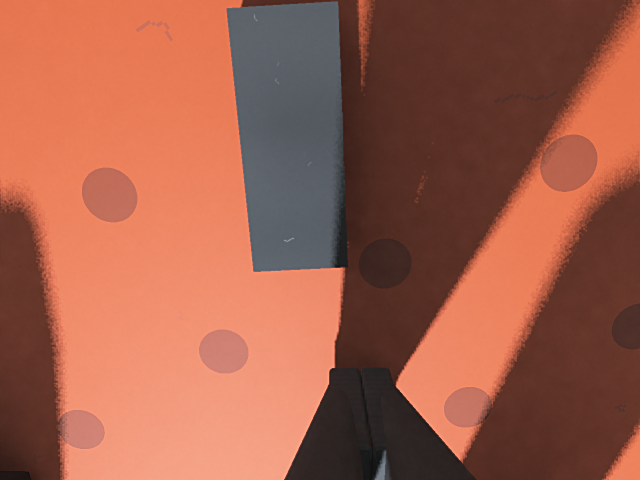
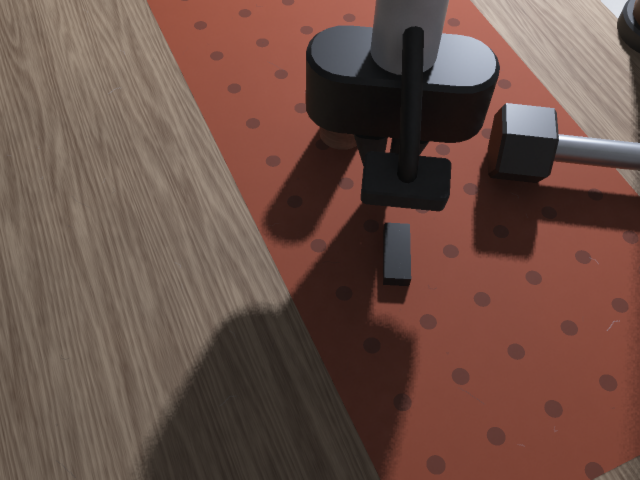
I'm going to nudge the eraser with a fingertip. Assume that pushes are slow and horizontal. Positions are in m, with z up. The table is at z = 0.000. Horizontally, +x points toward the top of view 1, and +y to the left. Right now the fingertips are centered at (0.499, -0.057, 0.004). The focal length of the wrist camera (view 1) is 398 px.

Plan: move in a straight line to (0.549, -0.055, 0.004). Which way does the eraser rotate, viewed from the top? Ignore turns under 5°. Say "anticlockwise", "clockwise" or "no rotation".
anticlockwise

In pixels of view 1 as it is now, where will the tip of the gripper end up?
(354, 219)

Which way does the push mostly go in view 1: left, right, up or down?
up

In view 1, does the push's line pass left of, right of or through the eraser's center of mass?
Right of it

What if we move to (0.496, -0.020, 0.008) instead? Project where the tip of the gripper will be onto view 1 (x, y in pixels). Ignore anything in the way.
(219, 416)

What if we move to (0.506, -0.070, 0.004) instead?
(406, 378)
